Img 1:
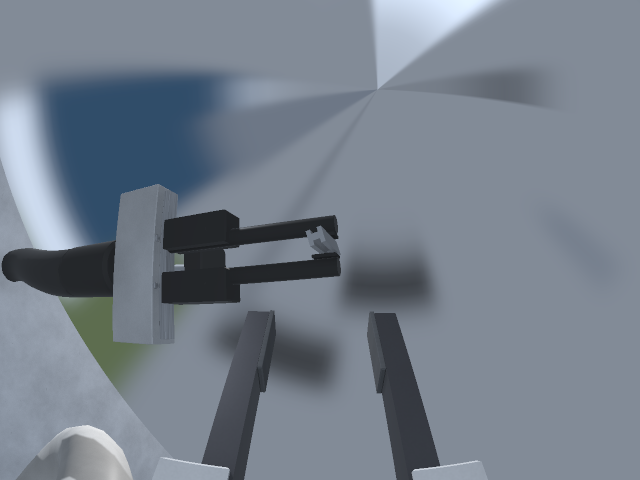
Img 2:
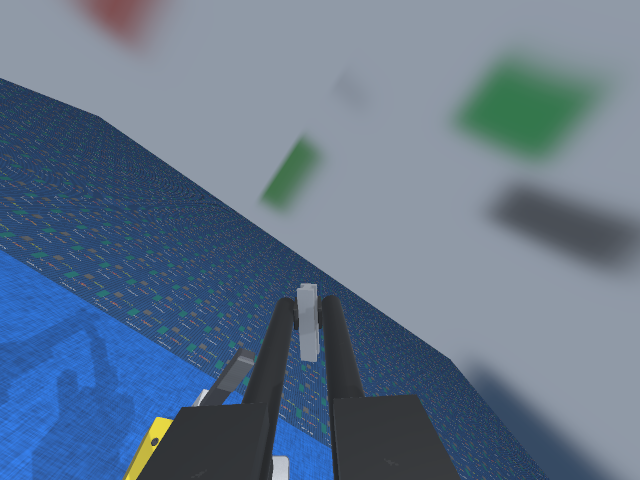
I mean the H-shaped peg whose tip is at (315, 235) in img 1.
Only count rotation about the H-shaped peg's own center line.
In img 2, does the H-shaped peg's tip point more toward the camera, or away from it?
Away
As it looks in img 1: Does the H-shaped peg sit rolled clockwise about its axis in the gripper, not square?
No
